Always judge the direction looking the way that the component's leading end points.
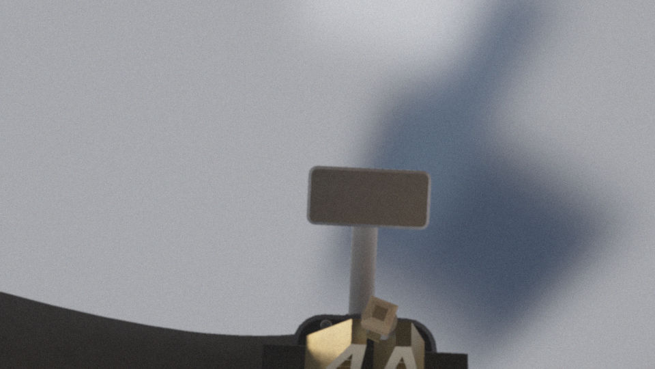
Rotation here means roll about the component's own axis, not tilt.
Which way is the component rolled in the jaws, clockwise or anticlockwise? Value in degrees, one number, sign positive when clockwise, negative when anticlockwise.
-19
